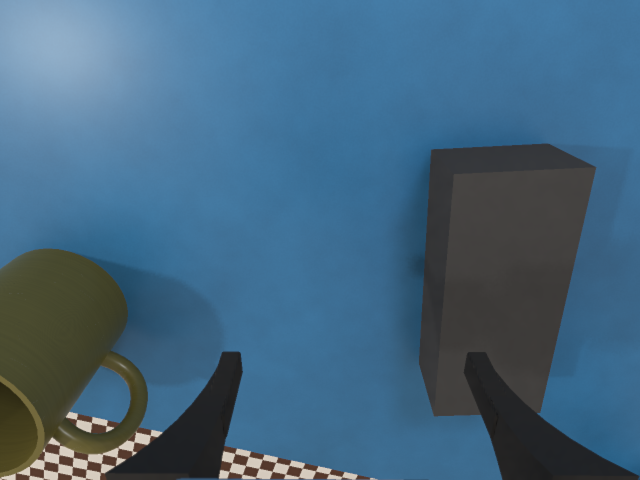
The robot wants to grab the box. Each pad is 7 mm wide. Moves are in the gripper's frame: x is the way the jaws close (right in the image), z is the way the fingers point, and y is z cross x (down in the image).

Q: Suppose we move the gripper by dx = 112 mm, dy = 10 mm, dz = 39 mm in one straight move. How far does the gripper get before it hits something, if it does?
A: All the way
